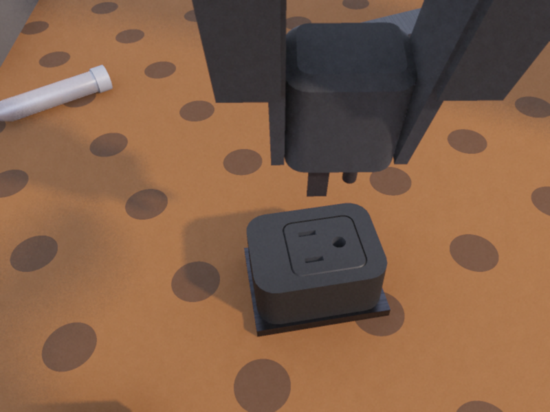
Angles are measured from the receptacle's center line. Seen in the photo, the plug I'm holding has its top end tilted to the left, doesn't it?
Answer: No
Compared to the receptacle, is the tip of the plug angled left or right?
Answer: Left.
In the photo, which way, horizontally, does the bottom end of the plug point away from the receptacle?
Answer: Left
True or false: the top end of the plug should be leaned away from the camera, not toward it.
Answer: True
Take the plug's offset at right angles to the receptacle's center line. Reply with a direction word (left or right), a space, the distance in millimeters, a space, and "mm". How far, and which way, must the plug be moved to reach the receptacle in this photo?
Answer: left 1.1 mm
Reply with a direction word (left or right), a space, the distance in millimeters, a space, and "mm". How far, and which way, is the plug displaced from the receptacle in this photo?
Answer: right 1.1 mm
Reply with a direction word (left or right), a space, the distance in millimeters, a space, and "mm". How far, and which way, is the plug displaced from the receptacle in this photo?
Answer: right 1.1 mm
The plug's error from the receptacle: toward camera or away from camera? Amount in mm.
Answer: Toward camera, 1.1 mm.
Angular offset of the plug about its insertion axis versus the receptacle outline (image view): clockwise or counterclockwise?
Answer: clockwise
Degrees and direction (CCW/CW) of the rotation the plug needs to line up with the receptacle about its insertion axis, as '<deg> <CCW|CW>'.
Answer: 9.4 CCW
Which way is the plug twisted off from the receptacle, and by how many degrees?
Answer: Clockwise, 9.4°
